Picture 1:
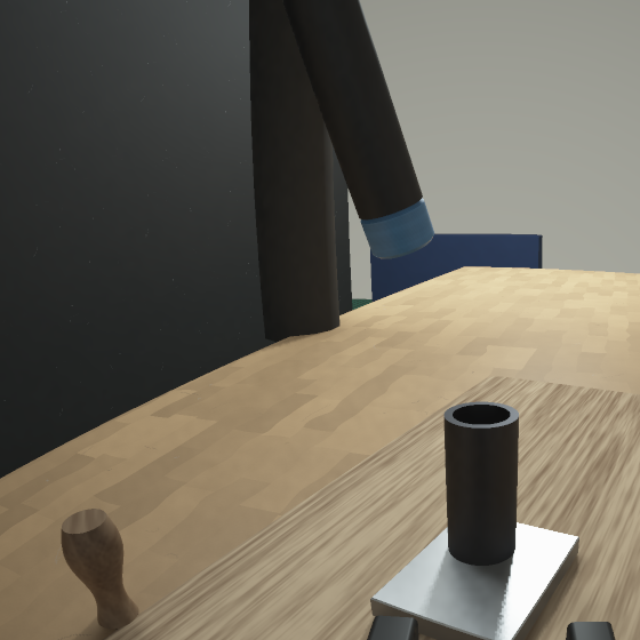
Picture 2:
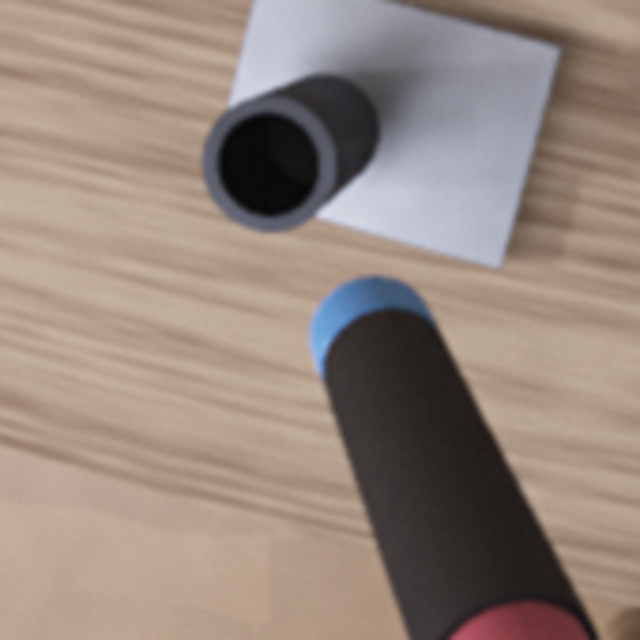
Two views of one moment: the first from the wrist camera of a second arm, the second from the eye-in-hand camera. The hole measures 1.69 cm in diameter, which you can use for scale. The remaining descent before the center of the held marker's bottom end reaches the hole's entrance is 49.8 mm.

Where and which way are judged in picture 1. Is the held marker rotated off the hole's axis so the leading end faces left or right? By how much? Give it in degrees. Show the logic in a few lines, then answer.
Leading end at [404, 246]
50 mm back along its center line: [335, 43]
If it were straight, that would be at [403, 40]
The difference has a component of 60.5 px left
At about 4.47 px/mm, that's 60.5 / 4.47 = 13.5 mm
Its tail end leans asin(13.5 / 50) = 16° that way, so its leading end points right
Final answer: Right, 16°

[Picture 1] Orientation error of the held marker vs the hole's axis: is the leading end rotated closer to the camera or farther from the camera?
Farther

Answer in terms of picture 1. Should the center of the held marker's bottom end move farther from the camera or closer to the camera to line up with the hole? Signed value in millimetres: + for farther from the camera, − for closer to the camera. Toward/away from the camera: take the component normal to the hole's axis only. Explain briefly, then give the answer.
Picture 1: leading end at [404, 246], hole at [481, 414]
Picture 2: leading end at [370, 329], hole at [268, 165]
Let g be the gap along the axis, d the offset away from picture 1's camera, and s the offset to the right in picture 1
s ≈ -19.1 mm
In picture 1 it looks 39.3 mm out along the axis: 0.94 g + 0.35 d + 0.02 s = 39.3
In picture 2 it looks -0.2 mm out along the axis: 0.26 g + 0.93 d - 0.27 s = -0.2
Solving: g = 49.5 mm, d = -19.6 mm
Final answer: 19.6

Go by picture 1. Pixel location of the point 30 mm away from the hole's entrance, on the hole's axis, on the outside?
[481, 312]

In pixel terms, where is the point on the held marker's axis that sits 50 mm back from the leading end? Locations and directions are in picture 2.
[464, 552]

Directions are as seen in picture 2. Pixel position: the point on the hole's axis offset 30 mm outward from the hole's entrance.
[219, 194]

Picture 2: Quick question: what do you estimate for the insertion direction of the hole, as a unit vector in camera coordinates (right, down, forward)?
[0.03, -0.13, 0.99]

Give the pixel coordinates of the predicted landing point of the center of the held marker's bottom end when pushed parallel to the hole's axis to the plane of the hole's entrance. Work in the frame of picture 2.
[420, 251]

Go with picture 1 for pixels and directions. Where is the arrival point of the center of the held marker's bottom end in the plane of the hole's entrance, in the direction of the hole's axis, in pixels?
[412, 442]

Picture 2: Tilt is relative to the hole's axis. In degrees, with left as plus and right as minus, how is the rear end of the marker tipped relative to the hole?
-18°
